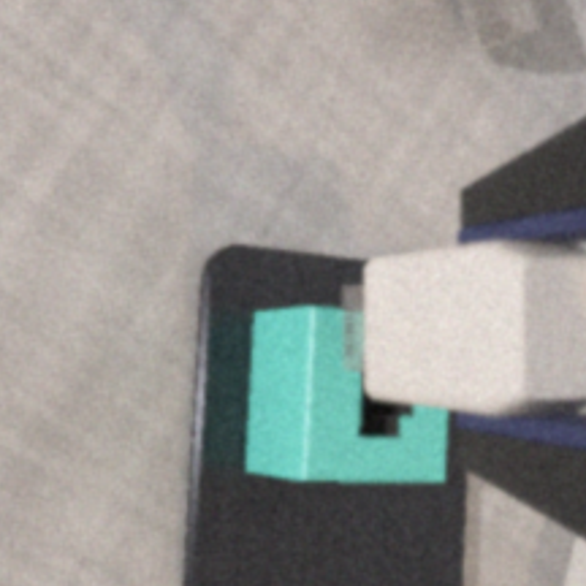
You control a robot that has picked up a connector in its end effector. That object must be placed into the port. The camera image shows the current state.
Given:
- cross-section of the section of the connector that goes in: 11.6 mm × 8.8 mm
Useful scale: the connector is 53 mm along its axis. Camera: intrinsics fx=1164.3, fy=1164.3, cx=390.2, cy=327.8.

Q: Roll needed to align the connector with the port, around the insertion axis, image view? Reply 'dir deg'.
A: cw 4.3
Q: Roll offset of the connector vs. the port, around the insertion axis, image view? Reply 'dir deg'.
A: ccw 4.3
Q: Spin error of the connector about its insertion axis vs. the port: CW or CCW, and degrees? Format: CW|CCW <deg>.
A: CCW 4.3
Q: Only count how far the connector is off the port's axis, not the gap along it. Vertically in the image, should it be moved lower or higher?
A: Lower
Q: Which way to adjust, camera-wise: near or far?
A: Far.
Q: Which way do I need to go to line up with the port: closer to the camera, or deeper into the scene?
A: Deeper into the scene.
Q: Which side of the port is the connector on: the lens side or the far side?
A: the lens side
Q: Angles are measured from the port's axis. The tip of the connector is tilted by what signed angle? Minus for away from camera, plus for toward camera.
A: -7.4°
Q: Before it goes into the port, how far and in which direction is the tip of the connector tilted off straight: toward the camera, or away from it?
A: 7.4° away from the camera
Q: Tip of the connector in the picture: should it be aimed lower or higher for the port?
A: lower
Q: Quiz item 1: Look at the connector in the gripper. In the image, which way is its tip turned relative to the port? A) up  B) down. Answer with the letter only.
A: A
